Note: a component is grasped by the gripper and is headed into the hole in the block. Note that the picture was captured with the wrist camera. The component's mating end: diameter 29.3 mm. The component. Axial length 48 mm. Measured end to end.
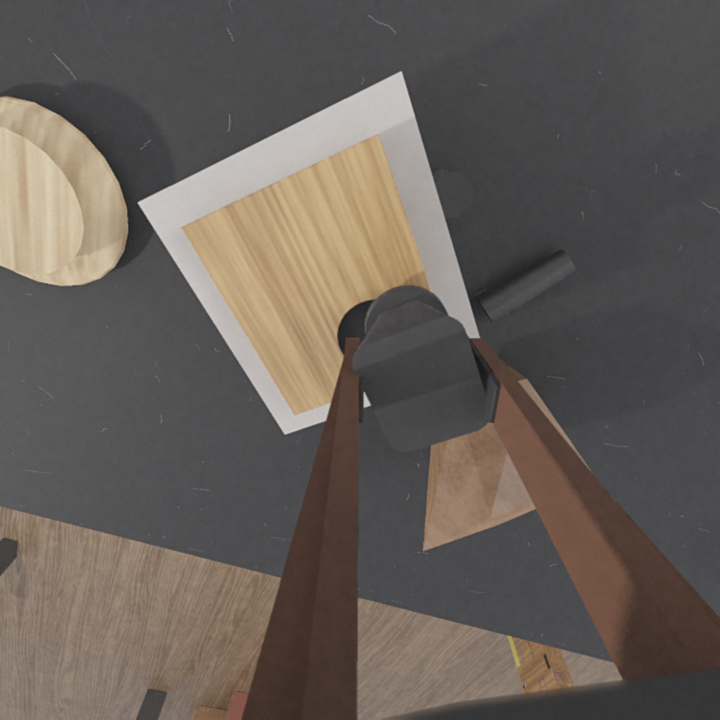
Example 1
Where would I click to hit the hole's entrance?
[376, 336]

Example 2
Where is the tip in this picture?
[404, 320]

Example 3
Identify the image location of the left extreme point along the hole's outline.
[338, 343]

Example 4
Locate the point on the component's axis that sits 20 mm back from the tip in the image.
[411, 343]

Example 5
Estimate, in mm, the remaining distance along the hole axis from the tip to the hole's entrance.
1.3 mm

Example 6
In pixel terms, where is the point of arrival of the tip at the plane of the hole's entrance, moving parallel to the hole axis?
[404, 318]

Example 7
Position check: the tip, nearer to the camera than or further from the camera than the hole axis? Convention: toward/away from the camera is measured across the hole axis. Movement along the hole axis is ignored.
nearer

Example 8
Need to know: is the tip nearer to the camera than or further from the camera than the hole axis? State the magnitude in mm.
nearer, 5.1 mm
